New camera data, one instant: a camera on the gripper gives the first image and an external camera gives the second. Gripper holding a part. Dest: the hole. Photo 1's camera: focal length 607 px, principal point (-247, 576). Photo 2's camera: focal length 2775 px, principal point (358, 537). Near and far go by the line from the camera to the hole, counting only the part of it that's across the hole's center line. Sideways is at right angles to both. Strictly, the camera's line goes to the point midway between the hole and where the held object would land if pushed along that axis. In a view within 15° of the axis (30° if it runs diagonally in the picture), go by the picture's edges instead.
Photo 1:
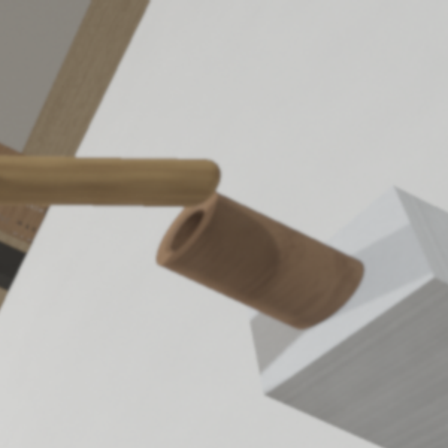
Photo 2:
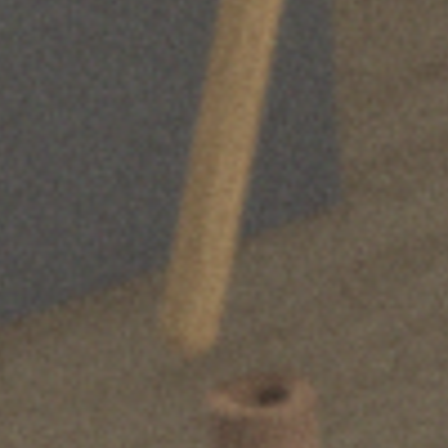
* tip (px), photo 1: (216, 183)
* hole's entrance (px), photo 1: (184, 229)
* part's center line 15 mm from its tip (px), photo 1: (86, 181)
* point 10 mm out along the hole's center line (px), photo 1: (116, 197)
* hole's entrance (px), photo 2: (260, 393)
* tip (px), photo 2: (183, 356)
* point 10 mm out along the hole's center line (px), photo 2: (252, 283)
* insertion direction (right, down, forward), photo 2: [0.05, 0.90, 0.44]
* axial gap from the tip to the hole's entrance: 2.5 mm
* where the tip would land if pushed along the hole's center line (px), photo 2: (185, 383)
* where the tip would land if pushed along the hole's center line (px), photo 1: (234, 192)
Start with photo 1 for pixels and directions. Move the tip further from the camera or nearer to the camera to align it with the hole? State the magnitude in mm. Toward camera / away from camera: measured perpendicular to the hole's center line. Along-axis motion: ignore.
further, 5.1 mm
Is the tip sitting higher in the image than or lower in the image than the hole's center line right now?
higher
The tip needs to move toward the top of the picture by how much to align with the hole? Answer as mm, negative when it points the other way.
-5.1
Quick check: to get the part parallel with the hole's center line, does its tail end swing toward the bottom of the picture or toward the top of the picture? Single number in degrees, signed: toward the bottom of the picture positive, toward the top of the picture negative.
-19
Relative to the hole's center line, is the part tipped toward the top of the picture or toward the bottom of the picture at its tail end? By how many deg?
down, 19°
